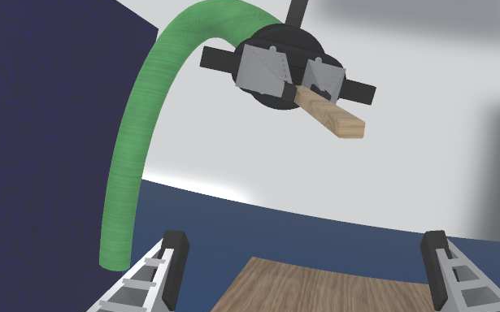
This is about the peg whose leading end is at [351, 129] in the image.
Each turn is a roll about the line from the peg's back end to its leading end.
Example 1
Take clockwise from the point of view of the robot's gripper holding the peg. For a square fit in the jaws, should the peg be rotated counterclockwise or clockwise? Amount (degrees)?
counterclockwise, 9°

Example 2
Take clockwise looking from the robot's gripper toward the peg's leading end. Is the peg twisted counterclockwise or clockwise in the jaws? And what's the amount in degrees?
clockwise, 9°

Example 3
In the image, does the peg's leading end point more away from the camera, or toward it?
toward

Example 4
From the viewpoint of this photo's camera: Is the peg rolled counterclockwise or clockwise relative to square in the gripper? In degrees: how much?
counterclockwise, 9°

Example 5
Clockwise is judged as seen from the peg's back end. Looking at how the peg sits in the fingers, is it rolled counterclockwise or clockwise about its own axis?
clockwise
